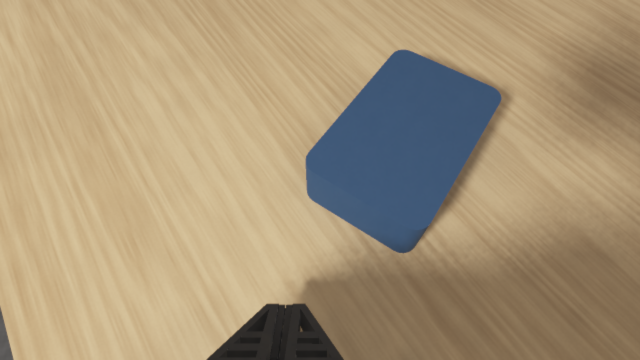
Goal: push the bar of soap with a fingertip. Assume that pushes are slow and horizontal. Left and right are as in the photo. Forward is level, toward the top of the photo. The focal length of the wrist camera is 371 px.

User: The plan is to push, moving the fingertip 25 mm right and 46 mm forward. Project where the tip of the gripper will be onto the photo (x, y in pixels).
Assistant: (355, 189)

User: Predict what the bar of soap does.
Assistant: It slides along with almost no turn.
